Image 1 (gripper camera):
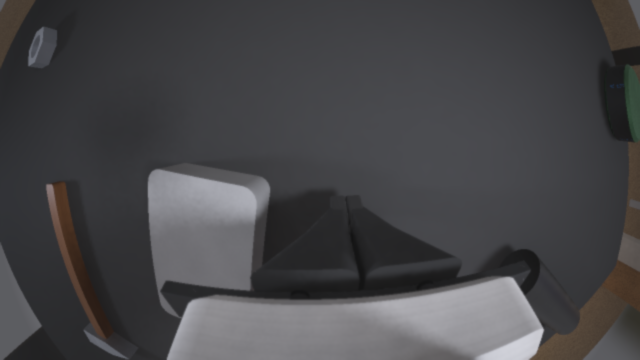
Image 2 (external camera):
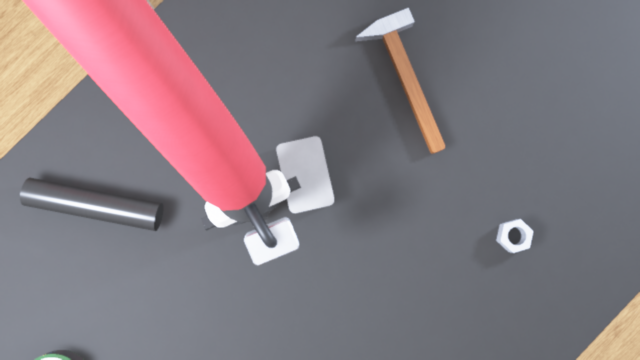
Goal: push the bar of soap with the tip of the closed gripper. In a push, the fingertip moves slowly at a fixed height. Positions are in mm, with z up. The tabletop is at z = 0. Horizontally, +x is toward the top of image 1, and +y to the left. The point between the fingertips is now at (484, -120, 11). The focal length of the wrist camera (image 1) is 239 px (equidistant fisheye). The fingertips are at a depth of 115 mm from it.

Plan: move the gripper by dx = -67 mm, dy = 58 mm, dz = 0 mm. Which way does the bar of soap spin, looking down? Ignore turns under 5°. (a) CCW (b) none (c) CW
c

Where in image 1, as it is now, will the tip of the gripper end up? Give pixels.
(245, 309)

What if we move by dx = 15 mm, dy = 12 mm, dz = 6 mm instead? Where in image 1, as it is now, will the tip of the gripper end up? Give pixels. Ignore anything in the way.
(319, 180)

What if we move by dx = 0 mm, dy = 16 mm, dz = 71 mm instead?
(296, 303)

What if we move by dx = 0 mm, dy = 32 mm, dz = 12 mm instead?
(275, 215)

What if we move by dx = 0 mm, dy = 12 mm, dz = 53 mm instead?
(317, 262)

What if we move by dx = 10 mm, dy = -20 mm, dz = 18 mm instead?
(396, 196)
